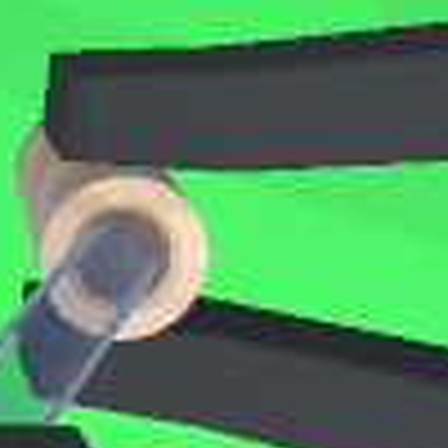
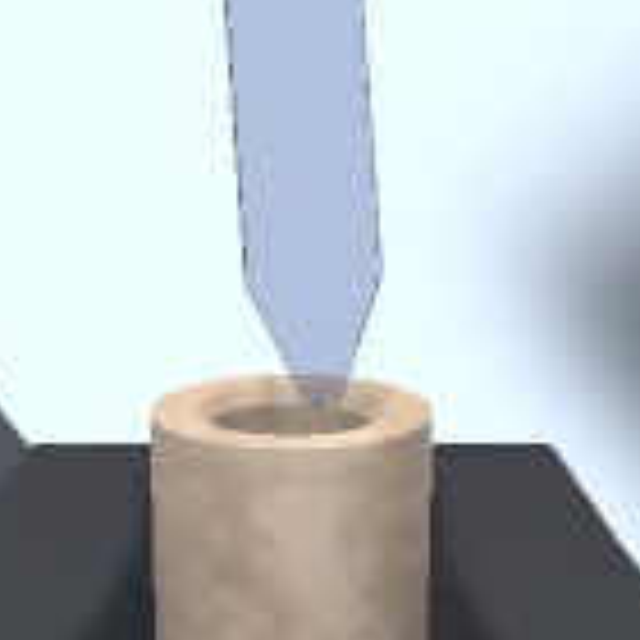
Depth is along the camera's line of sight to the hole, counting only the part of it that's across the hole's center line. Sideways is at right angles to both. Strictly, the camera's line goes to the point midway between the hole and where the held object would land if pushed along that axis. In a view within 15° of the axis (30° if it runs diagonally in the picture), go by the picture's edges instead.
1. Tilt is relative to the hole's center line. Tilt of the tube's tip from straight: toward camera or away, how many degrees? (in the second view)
Toward, 18°
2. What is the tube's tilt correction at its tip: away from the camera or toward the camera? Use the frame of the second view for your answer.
The tip needs 18° away from the camera.
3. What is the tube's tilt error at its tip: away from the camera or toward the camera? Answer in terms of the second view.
The tip is off by 18° toward the camera.
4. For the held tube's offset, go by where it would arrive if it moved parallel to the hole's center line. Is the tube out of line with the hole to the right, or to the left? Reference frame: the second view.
right
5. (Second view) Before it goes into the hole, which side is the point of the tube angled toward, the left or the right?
It's angled toward the right.
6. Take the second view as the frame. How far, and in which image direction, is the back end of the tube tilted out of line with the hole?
4° to the left
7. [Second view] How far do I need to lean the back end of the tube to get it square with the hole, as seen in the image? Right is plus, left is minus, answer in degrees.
4°
